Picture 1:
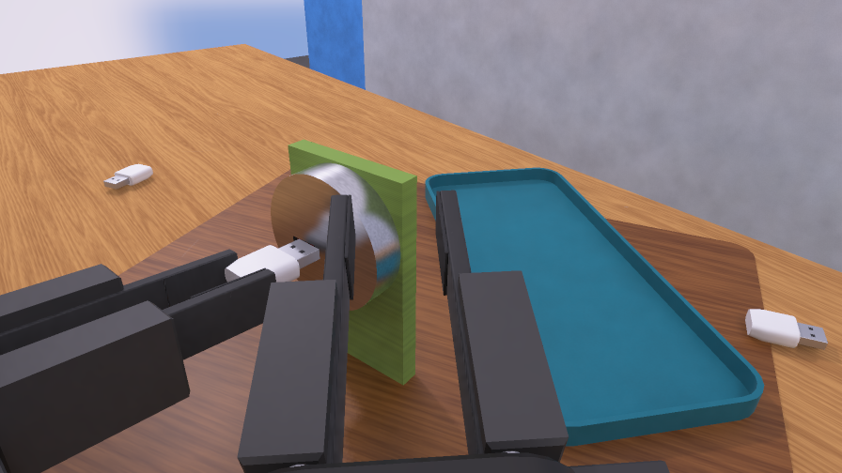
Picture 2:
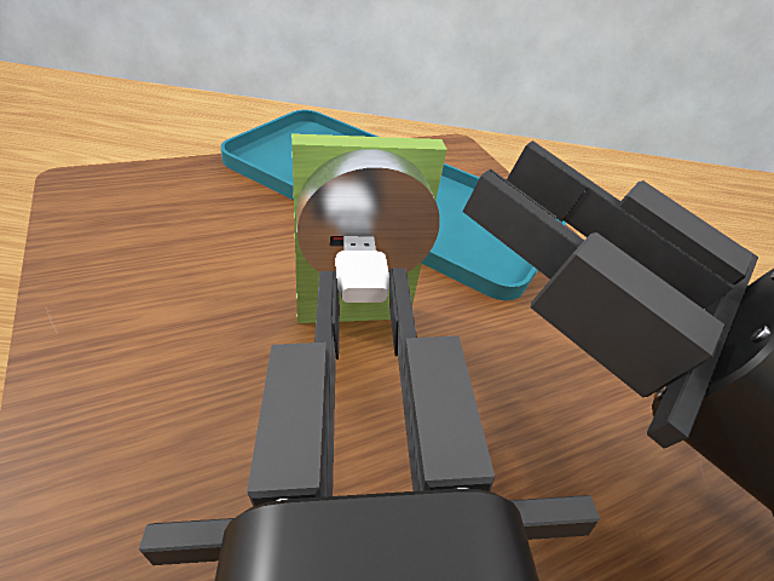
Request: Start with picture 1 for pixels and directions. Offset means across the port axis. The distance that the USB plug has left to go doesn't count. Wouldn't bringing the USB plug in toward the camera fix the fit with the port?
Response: No
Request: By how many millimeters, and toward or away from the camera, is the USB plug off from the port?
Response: 4.8 mm toward the camera.
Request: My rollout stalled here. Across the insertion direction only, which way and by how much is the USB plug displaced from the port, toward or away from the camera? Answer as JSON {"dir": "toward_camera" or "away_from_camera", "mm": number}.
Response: {"dir": "toward_camera", "mm": 4.8}
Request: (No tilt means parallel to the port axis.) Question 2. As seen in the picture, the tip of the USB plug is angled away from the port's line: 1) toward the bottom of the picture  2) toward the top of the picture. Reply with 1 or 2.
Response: 1
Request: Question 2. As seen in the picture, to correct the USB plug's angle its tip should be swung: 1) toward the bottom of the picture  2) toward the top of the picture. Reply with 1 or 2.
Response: 2
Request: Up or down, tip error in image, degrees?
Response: Down 3°
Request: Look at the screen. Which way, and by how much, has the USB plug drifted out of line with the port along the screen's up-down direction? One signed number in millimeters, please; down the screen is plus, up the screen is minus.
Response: +1.8 mm
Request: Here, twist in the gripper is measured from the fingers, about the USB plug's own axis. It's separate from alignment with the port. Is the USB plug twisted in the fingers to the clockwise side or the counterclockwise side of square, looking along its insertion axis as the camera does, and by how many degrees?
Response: the clockwise side, 6 degrees
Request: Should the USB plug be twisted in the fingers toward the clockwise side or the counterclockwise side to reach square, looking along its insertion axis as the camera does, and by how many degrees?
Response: the counterclockwise side, 6 degrees
